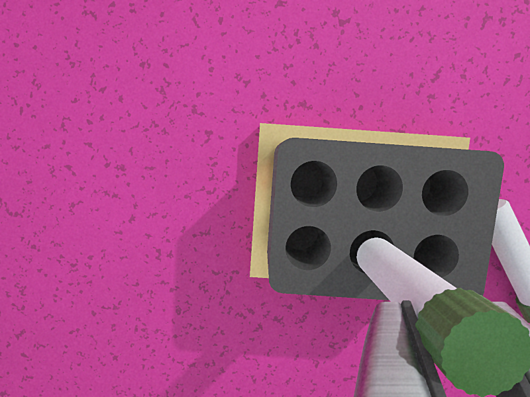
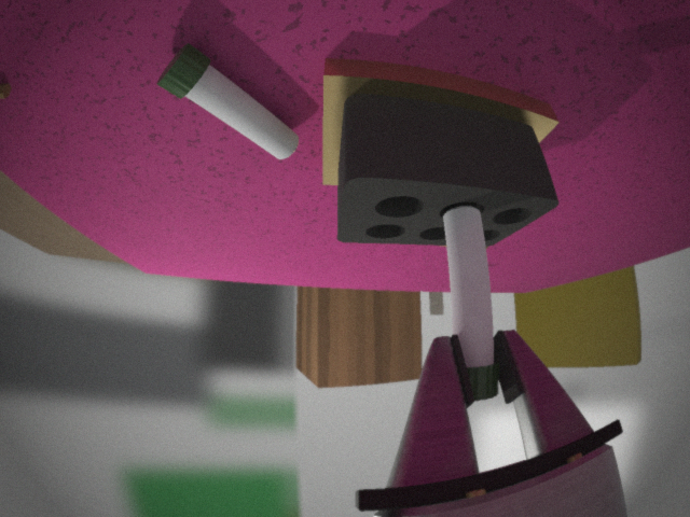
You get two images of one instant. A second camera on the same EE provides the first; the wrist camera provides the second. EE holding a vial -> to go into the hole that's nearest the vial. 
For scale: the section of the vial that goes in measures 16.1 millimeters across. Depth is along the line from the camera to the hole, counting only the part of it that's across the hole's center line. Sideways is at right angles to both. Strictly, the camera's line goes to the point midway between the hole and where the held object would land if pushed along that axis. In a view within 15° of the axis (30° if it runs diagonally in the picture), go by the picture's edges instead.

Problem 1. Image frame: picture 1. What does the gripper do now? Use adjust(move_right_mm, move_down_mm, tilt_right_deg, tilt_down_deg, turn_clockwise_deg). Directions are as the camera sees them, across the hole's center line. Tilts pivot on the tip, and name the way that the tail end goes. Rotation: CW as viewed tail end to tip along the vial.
adjust(-0.8, -1.0, 0, 0, 0)
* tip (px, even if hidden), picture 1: (374, 255)
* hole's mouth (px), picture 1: (372, 252)
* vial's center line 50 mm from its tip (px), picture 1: (432, 306)
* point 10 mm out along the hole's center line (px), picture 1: (380, 259)
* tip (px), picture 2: (461, 213)
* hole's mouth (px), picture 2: (461, 211)
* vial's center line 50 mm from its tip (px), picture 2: (473, 335)
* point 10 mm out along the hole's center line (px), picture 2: (465, 233)
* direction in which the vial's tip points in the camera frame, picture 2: [0.00, -0.97, 0.26]
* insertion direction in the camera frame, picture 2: [0.00, -0.97, 0.26]
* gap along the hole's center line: 1.1 mm
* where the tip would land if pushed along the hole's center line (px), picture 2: (461, 210)
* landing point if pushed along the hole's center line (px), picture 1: (374, 254)
